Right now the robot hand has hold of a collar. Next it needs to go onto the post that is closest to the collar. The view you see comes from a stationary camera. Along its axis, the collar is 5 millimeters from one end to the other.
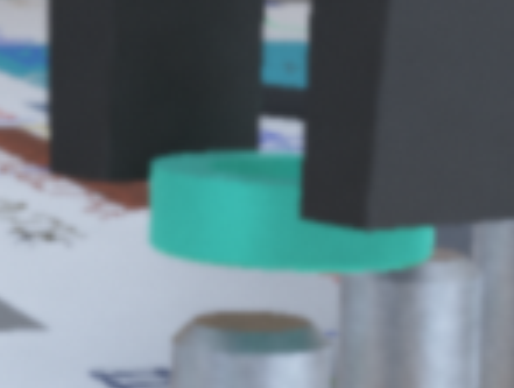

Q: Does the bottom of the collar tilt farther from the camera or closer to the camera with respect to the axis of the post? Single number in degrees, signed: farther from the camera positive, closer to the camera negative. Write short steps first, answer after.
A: Bottom at [289, 251]
10 mm back along its center line: [297, 86]
If it were straight, that would be at [294, 86]
The difference has a component of 0.3 px farther from the camera
At about 1.86 px/mm, that's 0.3 / 1.86 = 0.2 mm
Its tail end leans asin(0.2 / 10) = 1° that way, so its bottom points closer to the camera
Answer: -1
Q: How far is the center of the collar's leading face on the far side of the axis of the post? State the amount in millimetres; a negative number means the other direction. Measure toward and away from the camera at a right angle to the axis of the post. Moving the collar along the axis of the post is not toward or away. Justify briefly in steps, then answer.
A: Bottom at [289, 251], post at [251, 321]
Gap along the axis ≈ 3.9 mm
Pushed straight on, it lands at [288, 316]
Its miss has a component of 5.6 px farther from the camera
Scale that way ≈ 2.92 px/mm
Offset = 5.6 / 2.92 = 1.9 mm
Answer: 1.9
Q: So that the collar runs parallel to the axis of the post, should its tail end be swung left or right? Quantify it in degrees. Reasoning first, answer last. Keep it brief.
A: Bottom at [289, 251]
10 mm back along its center line: [297, 86]
If it were straight, that would be at [294, 86]
The difference has a component of 3.0 px right
At about 16.81 px/mm, that's 3.0 / 16.81 = 0.2 mm
Its tail end leans asin(0.2 / 10) = 1° that way, so its bottom points left
Answer: Left, 1°
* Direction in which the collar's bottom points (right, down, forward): [-0.04, 0.99, 0.16]
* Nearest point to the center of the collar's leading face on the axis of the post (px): [253, 256]
